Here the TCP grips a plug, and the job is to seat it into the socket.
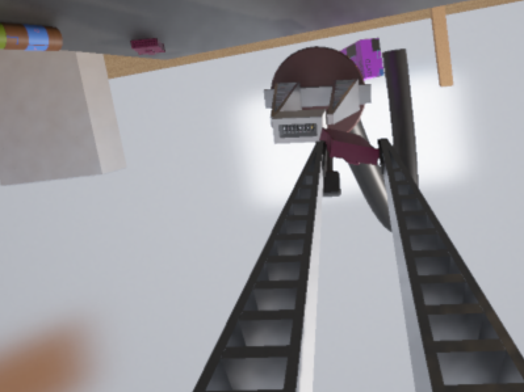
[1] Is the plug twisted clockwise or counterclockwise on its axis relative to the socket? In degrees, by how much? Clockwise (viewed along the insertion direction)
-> 17° clockwise
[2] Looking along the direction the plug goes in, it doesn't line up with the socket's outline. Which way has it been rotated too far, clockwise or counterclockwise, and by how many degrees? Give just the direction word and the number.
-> clockwise 17
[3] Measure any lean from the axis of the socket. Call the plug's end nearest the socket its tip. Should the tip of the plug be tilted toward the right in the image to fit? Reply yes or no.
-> yes
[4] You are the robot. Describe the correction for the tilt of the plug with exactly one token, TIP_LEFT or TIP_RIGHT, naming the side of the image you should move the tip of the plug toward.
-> TIP_RIGHT
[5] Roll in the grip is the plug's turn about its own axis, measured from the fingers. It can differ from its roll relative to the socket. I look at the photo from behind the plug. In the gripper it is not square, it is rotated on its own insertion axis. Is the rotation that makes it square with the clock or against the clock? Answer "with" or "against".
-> against
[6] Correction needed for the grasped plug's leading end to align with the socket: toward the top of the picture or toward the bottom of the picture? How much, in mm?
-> 1 mm up
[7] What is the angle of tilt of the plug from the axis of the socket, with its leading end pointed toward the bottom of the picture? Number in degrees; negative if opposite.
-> -1
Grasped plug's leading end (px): (339, 137)
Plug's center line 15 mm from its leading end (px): (347, 145)
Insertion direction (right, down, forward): [0.02, -0.22, 0.97]
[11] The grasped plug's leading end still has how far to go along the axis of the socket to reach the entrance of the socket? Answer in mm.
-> Hard to tell when looking along the axis: roughly 4 to 24 mm. A side view would help.
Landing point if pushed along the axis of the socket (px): (340, 132)
